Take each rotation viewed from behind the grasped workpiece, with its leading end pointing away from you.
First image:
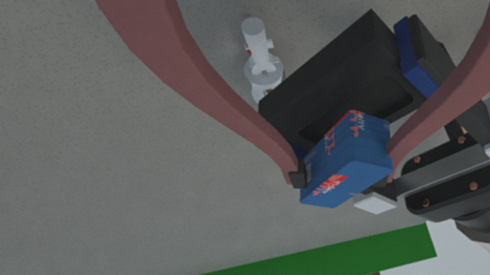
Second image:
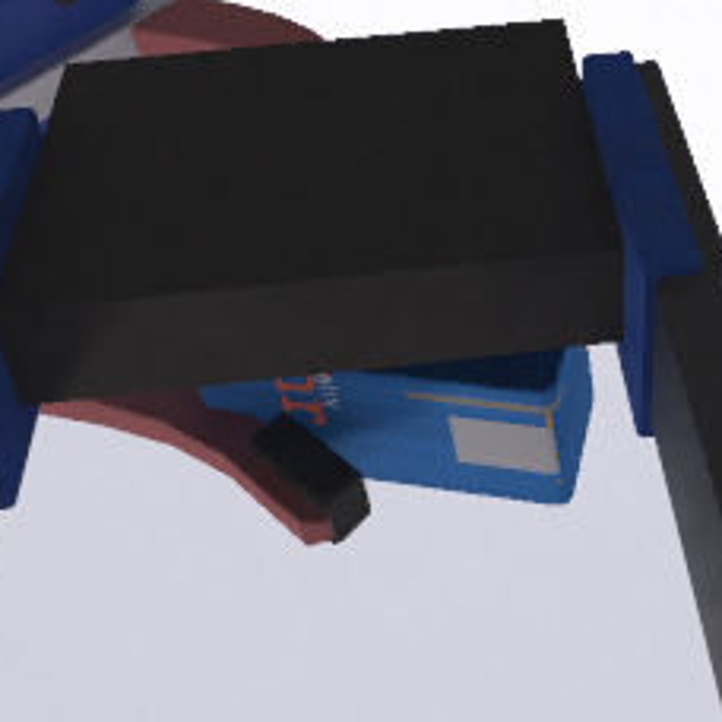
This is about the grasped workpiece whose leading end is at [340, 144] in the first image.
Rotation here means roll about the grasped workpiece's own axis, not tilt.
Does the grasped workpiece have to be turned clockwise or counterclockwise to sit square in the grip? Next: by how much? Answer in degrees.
Counterclockwise, 29.1°

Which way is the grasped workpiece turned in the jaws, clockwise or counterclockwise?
Clockwise
